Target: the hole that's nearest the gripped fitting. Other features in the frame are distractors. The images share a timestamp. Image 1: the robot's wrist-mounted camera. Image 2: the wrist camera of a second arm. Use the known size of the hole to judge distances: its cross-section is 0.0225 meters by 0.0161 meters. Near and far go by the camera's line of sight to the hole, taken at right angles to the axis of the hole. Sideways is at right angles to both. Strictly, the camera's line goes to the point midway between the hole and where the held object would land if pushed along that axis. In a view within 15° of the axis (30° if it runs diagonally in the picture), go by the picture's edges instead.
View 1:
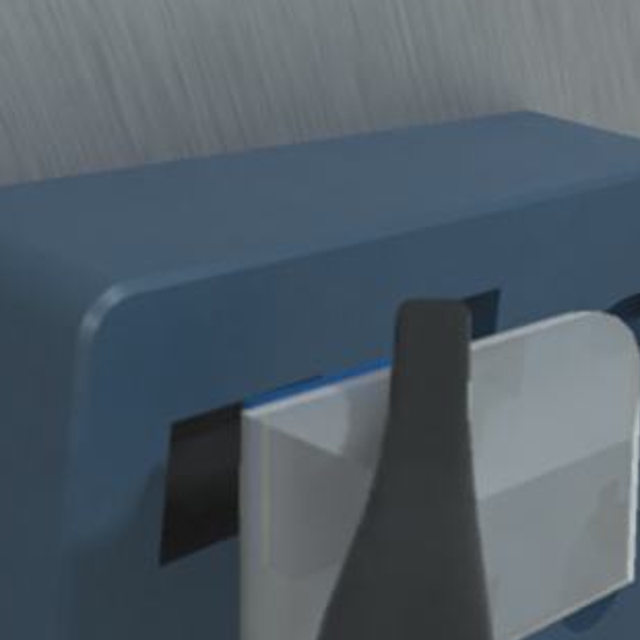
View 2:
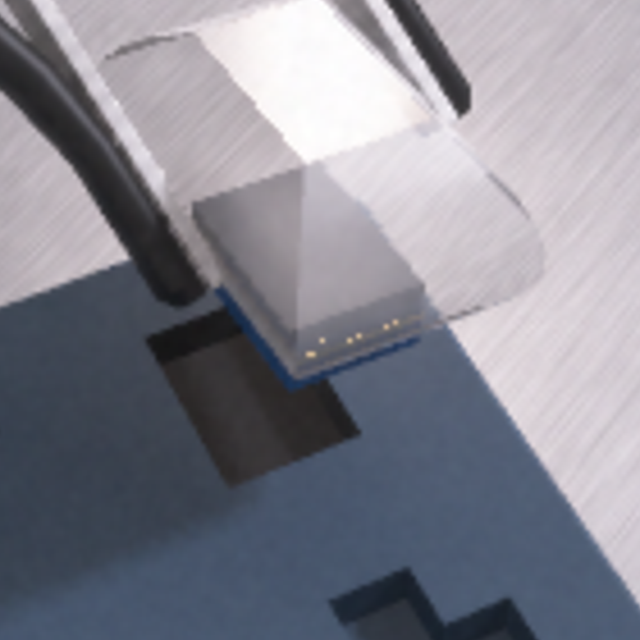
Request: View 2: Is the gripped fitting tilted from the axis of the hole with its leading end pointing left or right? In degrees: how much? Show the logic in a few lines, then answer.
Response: Leading end at [303, 305]
30 mm back along its center line: [310, 86]
If it were straight, that would be at [304, 114]
The difference has a component of 6.2 px right
At about 10.05 px/mm, that's 6.2 / 10.05 = 0.6 mm
Its rear end leans asin(0.6 / 30) = 1° that way, so its leading end points left
Final answer: 1° left
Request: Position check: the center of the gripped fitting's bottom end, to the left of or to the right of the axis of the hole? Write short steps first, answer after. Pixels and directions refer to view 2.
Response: Leading end at [303, 305], hole at [250, 385]
Gap along the axis ≈ 10.9 mm
Pushed straight in, it lands at [302, 367]
Its miss has a component of 52.3 px right
Scale that way ≈ 9.01 px/mm
Offset = 52.3 / 9.01 = 5.8 mm
Final answer: Right
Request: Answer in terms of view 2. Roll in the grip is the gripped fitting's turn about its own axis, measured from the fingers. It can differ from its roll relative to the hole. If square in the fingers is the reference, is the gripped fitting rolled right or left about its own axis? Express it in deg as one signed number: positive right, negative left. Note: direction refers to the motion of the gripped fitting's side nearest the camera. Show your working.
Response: Across its leading end, its midline runs from [241, 328] to [363, 284]
Square in the fingers, that would run from [249, 336] to [355, 276]
So it's rolled about 11° left
Final answer: -11
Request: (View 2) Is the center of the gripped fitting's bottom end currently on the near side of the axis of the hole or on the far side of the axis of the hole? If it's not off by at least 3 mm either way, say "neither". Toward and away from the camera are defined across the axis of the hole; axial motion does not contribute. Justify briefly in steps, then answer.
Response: View 2: leading end at [303, 305], hole at [250, 385]
View 1: leading end at [323, 445], hole at [243, 466]
Let g be the gap along the axis, d the offset away from view 2's camera, and s the offset to the right in view 2
s ≈ 5.8 mm
In view 2 it looks 8.3 mm out along the axis: 0.6 g + 0.8 d - 0.02 s = 8.3
In view 1 it looks 6.5 mm out along the axis: 0.78 g - 0.63 d - 0.08 s = 6.5
Solving: g = 10.9 mm, d = 2.4 mm
Final answer: neither
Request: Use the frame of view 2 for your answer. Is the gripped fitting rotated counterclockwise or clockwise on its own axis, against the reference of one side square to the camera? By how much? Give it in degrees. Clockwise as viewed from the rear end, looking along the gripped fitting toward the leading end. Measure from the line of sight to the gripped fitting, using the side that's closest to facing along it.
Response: 30° counterclockwise
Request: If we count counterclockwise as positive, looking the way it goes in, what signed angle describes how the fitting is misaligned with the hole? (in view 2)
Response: 2°
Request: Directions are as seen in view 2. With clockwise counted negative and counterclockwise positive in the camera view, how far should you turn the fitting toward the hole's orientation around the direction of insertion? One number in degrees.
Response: -2°
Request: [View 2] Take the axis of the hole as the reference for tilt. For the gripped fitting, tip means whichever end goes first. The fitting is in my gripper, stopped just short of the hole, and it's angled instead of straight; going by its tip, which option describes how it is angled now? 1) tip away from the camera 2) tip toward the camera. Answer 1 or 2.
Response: 2
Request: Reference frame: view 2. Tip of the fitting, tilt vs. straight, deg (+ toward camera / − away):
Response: 8°
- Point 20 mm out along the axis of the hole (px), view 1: [380, 534]
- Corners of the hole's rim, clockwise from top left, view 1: [170, 422], [321, 374], [308, 505], [158, 567]
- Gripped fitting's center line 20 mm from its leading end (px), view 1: [459, 505]
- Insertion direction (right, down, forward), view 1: [-0.79, -0.19, 0.59]
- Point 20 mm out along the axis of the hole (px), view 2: [248, 269]
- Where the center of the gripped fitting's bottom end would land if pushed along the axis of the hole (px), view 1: [251, 411]
